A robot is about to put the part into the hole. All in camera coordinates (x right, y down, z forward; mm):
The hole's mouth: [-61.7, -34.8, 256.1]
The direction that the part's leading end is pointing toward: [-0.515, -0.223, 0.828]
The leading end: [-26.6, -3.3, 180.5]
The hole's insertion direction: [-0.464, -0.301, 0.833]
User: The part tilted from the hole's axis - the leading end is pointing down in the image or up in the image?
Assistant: down
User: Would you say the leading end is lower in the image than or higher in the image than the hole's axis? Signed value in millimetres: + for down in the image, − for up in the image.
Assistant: +3.9
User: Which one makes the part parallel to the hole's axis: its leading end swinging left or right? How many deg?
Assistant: 3 degrees right
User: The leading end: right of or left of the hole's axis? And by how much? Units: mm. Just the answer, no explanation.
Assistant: 6.8 mm left
